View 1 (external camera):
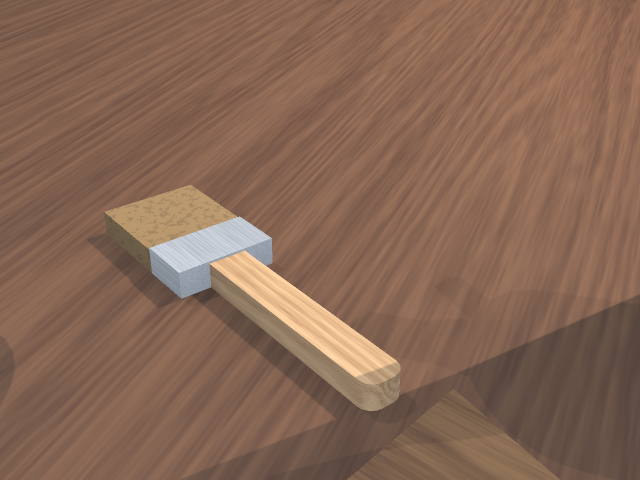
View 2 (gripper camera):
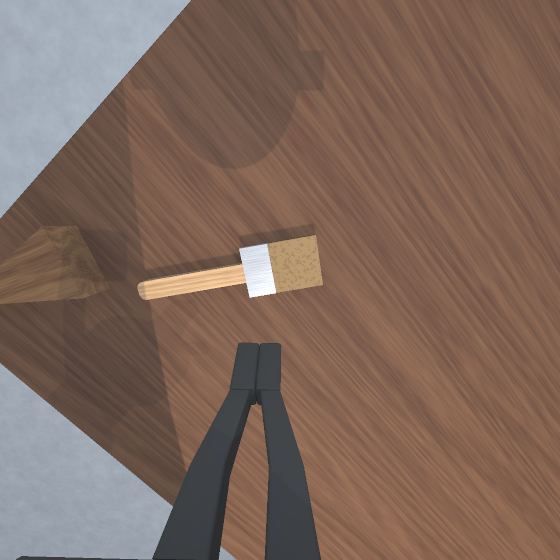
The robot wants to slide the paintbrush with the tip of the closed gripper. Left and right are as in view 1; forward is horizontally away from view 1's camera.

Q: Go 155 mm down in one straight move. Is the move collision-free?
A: No
